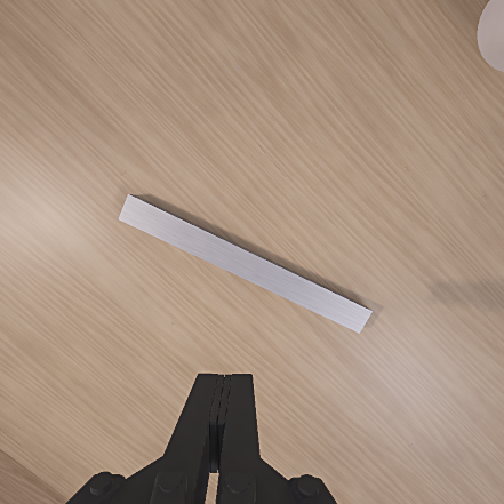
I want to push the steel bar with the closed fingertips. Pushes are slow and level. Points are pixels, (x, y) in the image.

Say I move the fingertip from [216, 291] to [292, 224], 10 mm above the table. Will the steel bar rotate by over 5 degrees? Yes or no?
Yes
